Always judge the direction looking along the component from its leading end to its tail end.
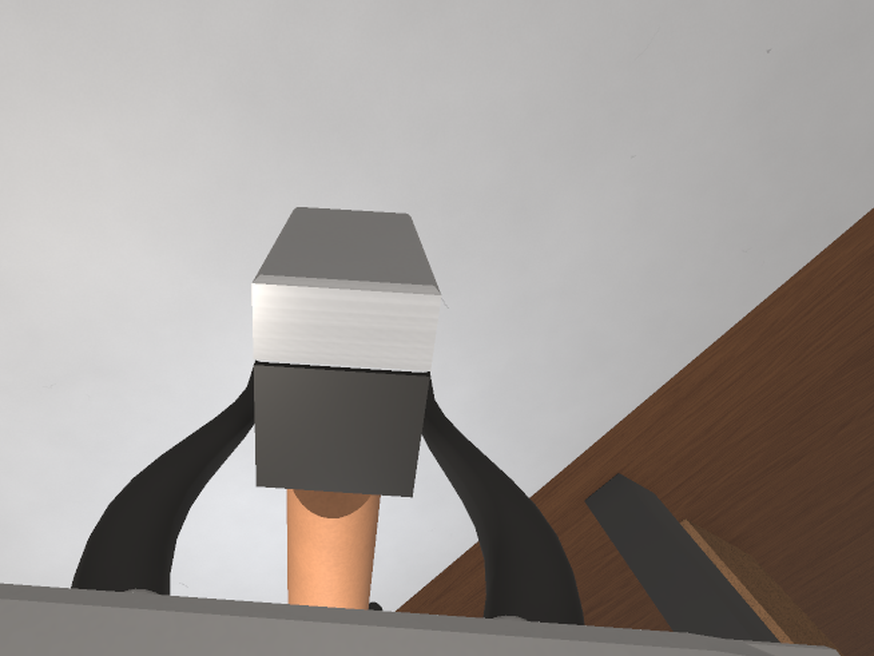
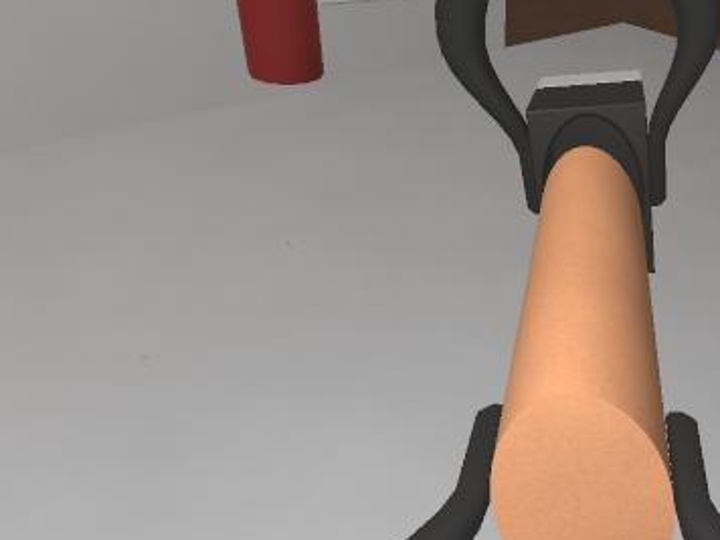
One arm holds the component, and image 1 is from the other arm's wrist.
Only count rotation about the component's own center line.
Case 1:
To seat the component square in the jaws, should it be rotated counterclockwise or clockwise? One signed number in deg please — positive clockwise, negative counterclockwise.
-9
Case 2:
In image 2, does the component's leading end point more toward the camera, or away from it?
Away
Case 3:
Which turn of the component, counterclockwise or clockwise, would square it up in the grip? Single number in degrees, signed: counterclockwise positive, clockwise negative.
9
